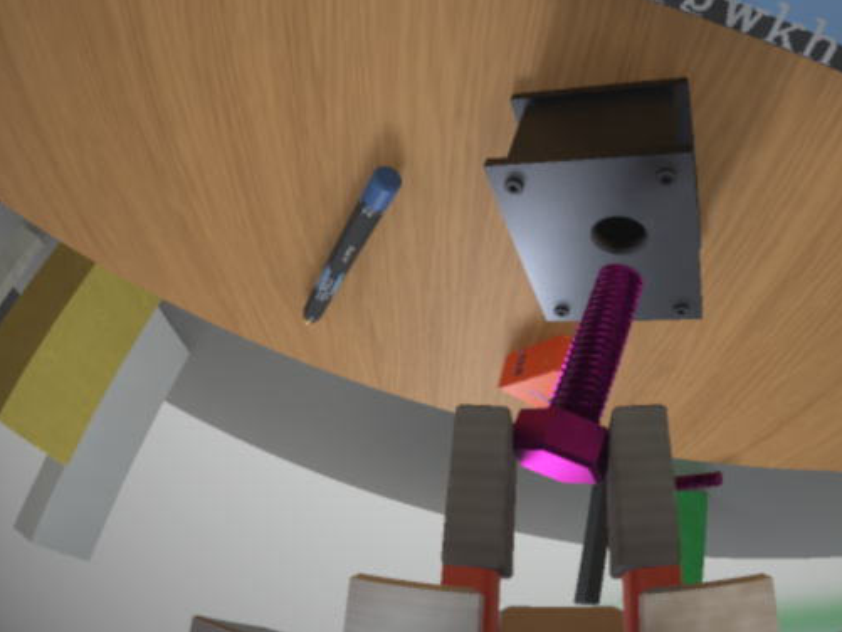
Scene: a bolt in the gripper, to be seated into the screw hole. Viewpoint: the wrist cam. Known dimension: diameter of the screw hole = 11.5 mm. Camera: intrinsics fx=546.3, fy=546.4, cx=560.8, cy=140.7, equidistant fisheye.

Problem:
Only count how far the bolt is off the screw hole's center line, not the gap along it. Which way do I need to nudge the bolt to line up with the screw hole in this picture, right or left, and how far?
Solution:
Left, 1.4 mm

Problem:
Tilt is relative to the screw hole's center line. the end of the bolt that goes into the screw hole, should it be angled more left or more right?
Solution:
left

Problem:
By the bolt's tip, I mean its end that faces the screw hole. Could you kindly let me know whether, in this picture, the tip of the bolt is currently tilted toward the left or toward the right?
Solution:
The tip is tilted toward the right.

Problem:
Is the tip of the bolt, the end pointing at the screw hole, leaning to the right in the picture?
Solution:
Yes
